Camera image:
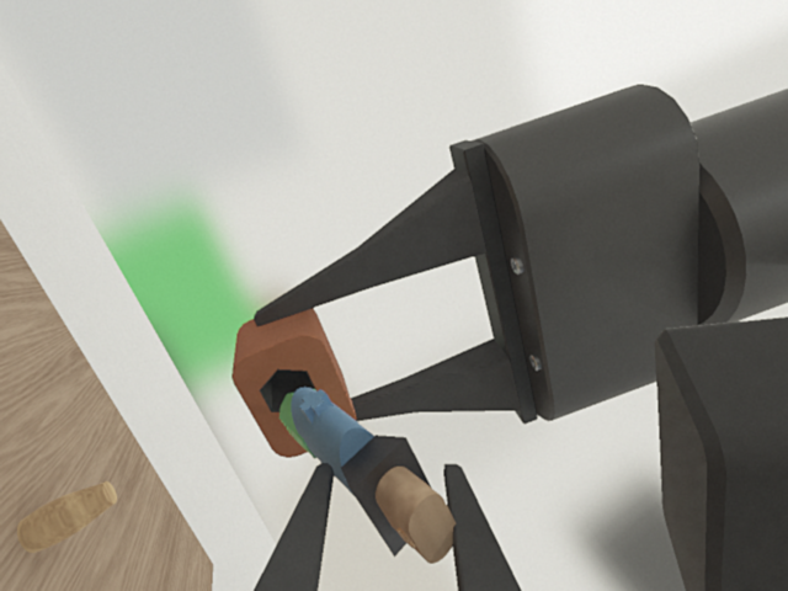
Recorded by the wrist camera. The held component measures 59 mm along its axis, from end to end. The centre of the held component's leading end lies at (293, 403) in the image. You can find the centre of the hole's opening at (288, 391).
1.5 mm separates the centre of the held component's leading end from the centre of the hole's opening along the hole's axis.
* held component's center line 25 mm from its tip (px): (337, 443)
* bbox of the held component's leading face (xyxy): [281, 391, 304, 414]
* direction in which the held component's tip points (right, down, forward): [-0.61, -0.20, 0.77]
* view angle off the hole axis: 33.5 degrees
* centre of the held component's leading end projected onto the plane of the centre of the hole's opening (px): (292, 400)
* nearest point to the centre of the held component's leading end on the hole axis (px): (289, 394)
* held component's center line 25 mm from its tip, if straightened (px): (299, 465)
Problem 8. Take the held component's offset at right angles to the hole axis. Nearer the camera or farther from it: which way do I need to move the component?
Nearer the camera.
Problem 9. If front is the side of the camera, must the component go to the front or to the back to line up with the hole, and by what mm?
To the front, 3.1 mm.
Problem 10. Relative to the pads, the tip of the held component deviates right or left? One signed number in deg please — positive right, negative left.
-36.9
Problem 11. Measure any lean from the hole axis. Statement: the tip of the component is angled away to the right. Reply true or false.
false
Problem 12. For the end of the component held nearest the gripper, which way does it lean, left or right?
right
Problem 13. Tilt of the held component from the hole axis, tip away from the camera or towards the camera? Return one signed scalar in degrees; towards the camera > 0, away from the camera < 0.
-7.0
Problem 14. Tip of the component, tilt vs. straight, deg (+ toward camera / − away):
-7.0°
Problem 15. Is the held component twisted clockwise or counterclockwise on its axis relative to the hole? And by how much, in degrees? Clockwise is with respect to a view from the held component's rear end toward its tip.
4.9 degrees counterclockwise
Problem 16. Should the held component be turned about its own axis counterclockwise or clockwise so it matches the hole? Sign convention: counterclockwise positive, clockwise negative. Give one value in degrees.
-4.9
